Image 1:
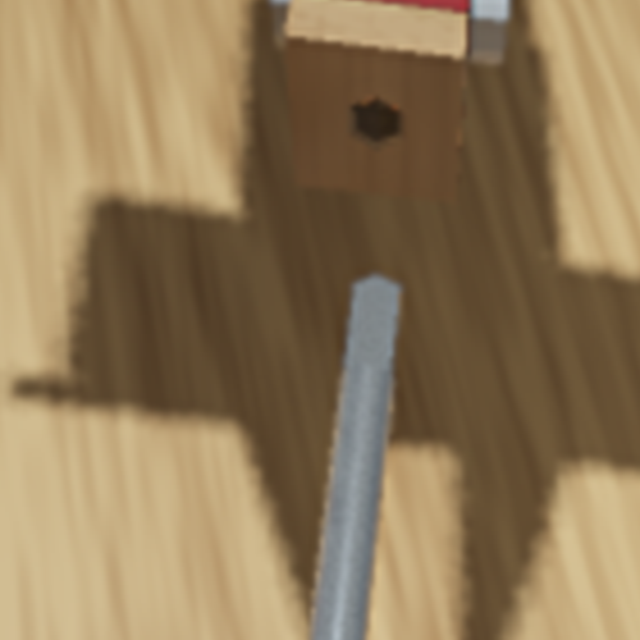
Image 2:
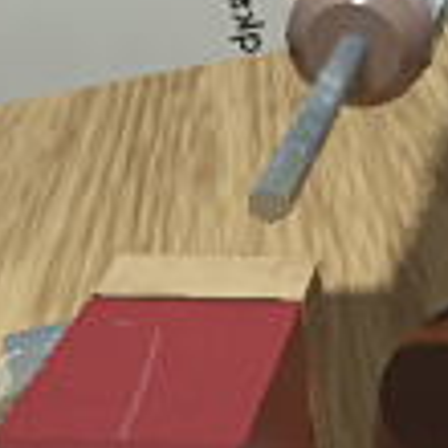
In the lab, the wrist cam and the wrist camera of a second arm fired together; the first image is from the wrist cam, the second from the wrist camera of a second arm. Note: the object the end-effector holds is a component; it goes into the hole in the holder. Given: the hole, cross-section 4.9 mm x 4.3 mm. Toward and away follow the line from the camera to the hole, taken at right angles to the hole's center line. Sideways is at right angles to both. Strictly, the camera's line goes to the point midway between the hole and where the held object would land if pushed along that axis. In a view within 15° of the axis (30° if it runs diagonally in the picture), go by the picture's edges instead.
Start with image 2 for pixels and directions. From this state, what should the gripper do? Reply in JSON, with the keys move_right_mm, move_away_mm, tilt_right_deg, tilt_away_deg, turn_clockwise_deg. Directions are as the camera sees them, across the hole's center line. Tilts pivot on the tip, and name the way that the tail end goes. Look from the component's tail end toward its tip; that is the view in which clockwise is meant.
{"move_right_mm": 2.4, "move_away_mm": 0.2, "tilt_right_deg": 0, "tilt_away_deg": 0, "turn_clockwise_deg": 4}
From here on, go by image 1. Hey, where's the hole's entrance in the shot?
(376, 124)
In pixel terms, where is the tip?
(378, 292)
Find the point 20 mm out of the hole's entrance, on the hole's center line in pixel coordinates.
(357, 278)
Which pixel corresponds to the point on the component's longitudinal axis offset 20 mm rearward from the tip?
(357, 478)
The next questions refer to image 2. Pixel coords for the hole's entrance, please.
(229, 346)
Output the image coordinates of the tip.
(269, 205)
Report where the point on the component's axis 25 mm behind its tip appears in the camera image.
(321, 107)
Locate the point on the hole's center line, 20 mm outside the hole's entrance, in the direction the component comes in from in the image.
(284, 231)
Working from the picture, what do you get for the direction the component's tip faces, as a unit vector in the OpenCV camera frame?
[-0.05, 0.42, -0.91]
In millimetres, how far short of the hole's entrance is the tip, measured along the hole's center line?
22.7 mm
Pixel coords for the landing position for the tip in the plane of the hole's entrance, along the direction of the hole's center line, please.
(203, 332)
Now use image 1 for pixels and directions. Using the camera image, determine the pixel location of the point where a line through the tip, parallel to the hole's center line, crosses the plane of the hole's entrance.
(397, 114)
